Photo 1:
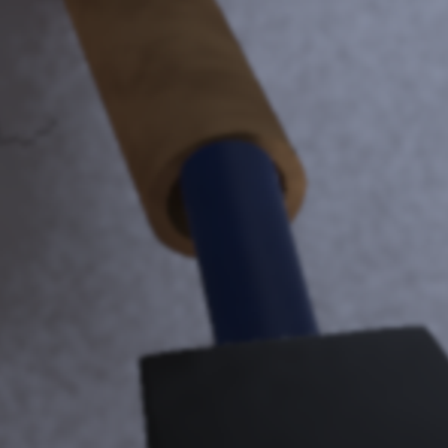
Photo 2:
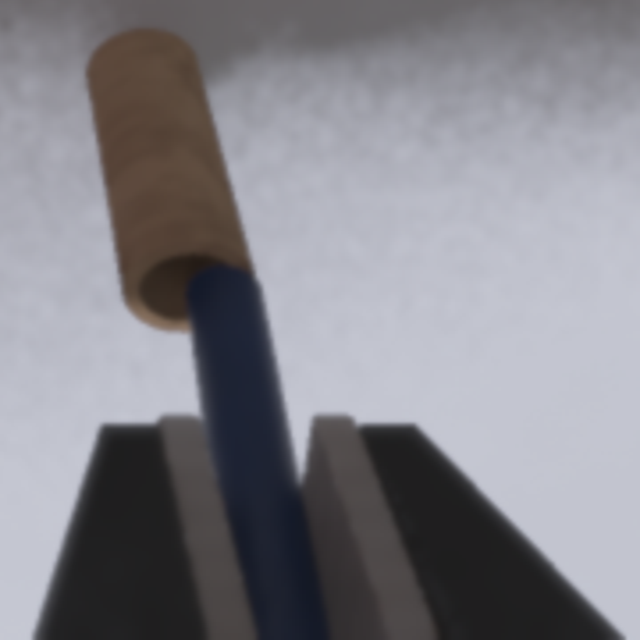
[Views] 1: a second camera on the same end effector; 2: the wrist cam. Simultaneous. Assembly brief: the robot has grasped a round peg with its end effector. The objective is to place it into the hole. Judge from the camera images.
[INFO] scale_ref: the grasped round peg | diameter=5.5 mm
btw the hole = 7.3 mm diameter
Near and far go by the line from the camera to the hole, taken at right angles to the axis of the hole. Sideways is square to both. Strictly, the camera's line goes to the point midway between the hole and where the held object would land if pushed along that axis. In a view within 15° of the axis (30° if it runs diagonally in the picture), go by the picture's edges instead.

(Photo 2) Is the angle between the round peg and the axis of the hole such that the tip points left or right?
right

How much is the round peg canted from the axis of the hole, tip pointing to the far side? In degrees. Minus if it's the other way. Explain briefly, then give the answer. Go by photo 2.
Tip at [224, 295]
20 mm back along its center line: [263, 541]
If it were straight, that would be at [292, 574]
The difference has a component of 31.3 px to the near side
At about 9.97 px/mm, that's 31.3 / 9.97 = 3.1 mm
Its rear end leans asin(3.1 / 20) = 9° that way, so its tip points to the far side
=> 9
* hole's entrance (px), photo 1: [226, 197]
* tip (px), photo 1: [227, 173]
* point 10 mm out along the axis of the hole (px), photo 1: [287, 332]
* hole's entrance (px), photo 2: [189, 288]
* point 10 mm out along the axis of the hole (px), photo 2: [216, 412]
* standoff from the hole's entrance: 0.6 mm
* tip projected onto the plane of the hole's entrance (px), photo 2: [222, 288]
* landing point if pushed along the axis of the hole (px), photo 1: [223, 166]

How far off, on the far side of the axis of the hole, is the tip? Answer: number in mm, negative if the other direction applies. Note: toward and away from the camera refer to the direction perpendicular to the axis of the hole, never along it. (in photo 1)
-2.3
